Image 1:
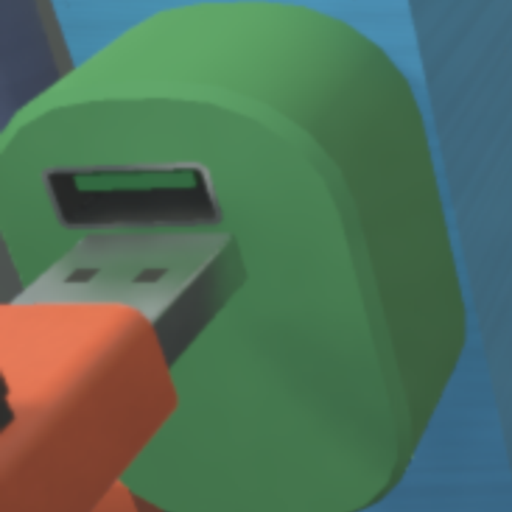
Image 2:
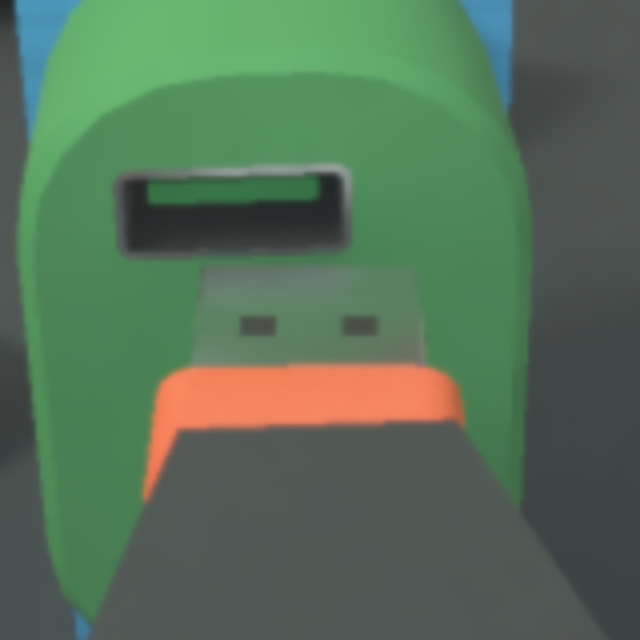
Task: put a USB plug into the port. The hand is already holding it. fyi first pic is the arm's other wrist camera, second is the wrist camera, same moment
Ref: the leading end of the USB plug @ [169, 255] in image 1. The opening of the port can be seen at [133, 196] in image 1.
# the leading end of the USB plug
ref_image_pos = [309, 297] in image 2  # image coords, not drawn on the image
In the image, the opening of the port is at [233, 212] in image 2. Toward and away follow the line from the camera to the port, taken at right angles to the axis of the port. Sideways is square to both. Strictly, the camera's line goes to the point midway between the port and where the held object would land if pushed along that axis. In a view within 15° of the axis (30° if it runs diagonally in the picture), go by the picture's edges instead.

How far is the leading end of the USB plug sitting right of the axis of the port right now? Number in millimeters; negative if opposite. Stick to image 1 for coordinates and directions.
5.2

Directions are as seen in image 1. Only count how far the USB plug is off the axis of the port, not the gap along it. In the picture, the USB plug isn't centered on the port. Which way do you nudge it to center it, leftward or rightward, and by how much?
Leftward, 5.2 mm

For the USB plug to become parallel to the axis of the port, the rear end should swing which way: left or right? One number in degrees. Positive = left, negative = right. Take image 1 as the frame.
-2

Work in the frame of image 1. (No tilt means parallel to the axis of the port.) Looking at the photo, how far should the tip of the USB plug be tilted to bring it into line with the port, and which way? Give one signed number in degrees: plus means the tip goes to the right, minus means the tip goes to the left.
-2°

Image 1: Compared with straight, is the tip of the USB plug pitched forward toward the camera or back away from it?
The tip is pitched forward toward the camera.

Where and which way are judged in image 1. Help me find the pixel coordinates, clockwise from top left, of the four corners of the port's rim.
[46, 172], [201, 167], [217, 219], [65, 224]

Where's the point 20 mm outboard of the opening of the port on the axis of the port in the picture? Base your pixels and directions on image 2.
[237, 449]

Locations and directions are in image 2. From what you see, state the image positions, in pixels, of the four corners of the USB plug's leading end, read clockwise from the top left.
[200, 263], [418, 262], [417, 330], [203, 330]

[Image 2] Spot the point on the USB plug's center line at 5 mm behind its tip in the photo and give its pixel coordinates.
[309, 353]

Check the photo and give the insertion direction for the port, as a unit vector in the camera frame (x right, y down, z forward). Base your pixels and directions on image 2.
[-0.01, -0.41, 0.91]

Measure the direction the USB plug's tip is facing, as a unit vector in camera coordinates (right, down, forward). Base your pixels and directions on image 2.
[0.04, -0.41, 0.91]

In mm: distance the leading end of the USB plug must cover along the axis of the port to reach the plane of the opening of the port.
3.7 mm

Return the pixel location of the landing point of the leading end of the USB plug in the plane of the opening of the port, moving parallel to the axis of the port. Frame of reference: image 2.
[306, 258]

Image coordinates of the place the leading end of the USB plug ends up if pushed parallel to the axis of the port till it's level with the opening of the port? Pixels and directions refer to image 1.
[194, 228]
